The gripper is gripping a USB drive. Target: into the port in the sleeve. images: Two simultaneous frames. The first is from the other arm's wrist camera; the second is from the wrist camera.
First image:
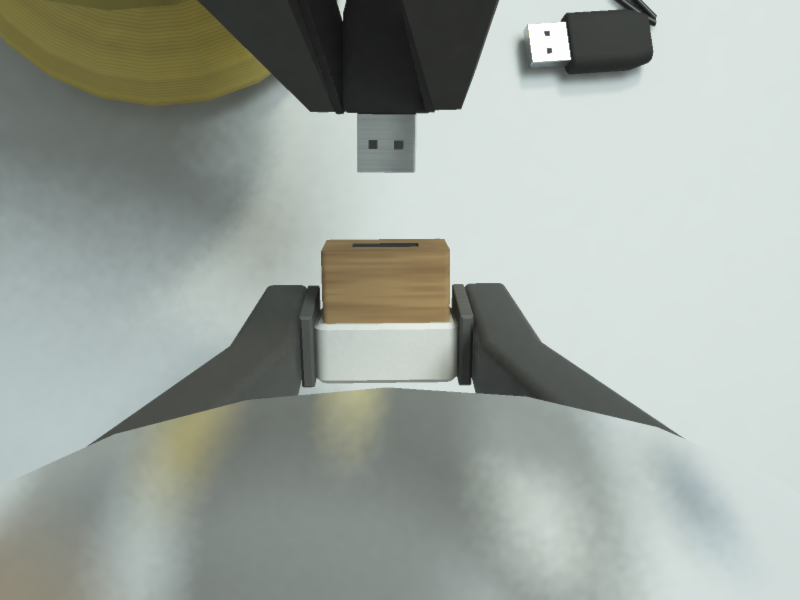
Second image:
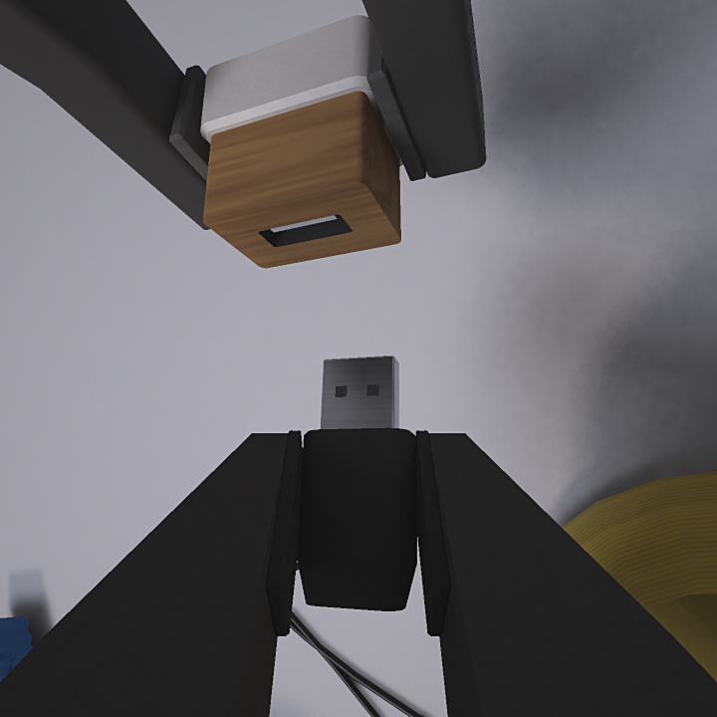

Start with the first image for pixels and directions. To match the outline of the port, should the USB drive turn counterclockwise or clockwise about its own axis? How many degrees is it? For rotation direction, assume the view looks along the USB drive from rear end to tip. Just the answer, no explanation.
6 degrees counterclockwise
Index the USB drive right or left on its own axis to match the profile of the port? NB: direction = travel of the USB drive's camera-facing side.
right
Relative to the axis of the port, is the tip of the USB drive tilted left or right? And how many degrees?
1 degree left
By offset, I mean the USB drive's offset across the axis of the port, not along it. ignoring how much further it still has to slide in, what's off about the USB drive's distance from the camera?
it's too far
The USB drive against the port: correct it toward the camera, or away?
toward the camera
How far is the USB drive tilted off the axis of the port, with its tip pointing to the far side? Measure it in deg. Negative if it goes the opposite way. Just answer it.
1
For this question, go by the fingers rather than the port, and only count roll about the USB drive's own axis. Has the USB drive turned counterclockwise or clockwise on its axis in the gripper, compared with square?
counterclockwise
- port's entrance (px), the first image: (385, 245)
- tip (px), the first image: (386, 172)
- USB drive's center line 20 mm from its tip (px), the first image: (387, 72)
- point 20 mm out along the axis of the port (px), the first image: (384, 134)
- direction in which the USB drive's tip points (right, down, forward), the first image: [-0.01, 0.97, 0.23]
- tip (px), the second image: (361, 360)
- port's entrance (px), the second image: (305, 231)
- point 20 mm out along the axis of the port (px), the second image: (299, 374)
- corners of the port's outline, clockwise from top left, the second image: (256, 231), (339, 214), (353, 231), (274, 247)
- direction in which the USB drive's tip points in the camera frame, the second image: [0.02, -0.96, 0.29]
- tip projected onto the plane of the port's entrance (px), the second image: (361, 293)
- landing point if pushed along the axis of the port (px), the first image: (387, 229)
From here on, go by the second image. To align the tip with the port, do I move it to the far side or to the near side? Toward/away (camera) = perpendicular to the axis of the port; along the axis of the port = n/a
near side
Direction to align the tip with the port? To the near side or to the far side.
near side
